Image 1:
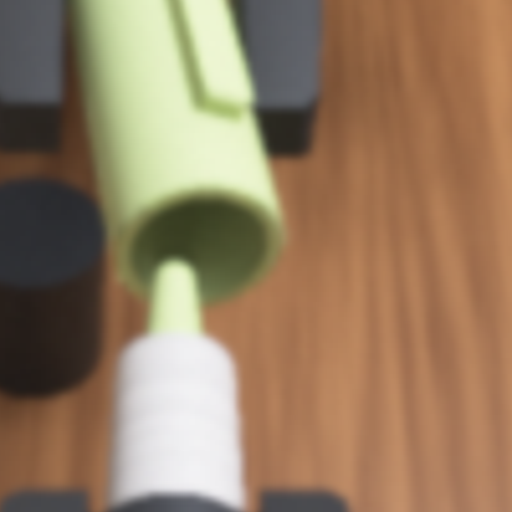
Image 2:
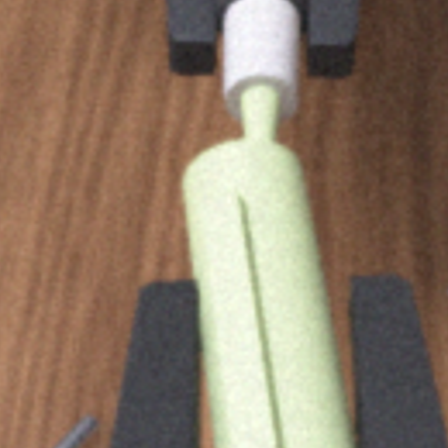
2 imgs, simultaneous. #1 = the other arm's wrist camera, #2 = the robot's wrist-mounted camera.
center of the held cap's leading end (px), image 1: (199, 250)
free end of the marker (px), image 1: (174, 276)
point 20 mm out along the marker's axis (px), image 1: (174, 106)
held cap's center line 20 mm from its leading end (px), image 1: (163, 93)
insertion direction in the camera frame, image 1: [0.00, 0.84, -0.55]
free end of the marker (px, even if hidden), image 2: (260, 160)
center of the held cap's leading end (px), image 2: (242, 178)
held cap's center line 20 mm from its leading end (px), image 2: (266, 329)
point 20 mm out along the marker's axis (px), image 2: (258, 304)
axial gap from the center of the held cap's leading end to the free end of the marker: 2.8 mm
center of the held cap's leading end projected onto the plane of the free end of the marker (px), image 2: (243, 159)
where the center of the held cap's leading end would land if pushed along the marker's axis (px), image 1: (199, 276)
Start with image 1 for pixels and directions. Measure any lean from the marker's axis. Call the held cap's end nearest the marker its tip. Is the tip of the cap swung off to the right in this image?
Yes.
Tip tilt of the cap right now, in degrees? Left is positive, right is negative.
-8.1°
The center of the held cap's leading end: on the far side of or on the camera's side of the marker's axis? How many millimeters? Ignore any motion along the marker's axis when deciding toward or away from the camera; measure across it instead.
0.0 mm
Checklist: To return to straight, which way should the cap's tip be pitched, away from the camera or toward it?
The tip should be pitched 2.1° away from the camera.
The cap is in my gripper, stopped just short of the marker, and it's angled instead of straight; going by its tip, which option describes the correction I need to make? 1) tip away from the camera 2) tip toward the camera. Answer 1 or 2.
1
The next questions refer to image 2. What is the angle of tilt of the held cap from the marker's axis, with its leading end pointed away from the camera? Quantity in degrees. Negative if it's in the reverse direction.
-2.2
